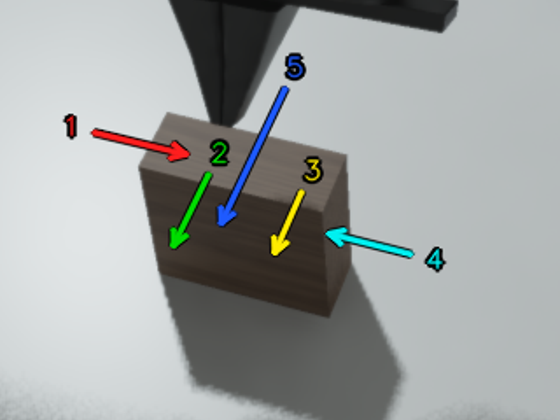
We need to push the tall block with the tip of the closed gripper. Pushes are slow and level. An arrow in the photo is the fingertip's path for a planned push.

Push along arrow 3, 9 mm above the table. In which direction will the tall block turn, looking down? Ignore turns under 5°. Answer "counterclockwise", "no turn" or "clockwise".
clockwise
